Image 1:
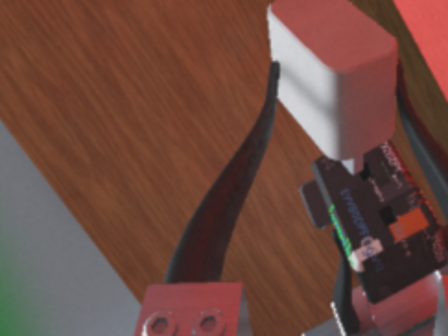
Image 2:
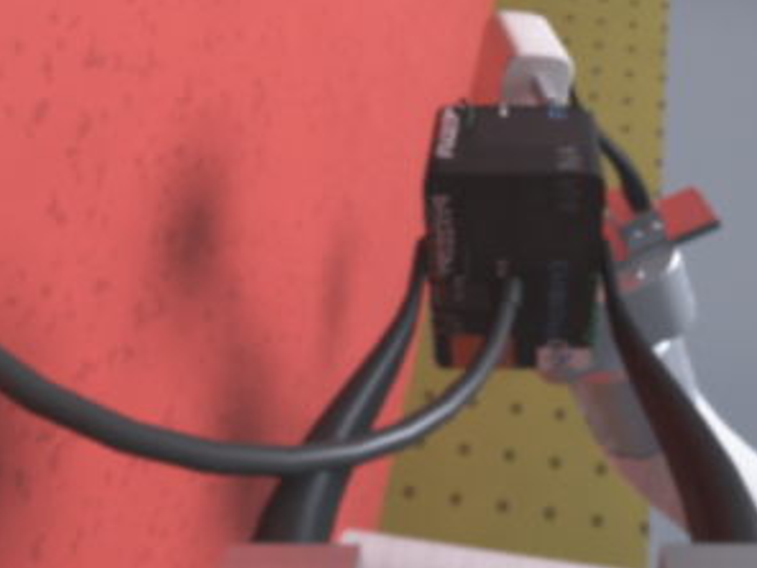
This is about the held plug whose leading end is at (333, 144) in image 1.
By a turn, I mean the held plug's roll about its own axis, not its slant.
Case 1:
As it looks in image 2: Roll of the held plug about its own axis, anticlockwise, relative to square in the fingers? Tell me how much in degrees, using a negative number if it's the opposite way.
-32

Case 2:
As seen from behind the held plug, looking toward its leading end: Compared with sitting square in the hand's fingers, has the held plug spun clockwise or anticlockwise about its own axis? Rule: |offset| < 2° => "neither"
Anticlockwise

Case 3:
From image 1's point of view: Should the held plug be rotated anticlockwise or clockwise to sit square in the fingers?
Clockwise
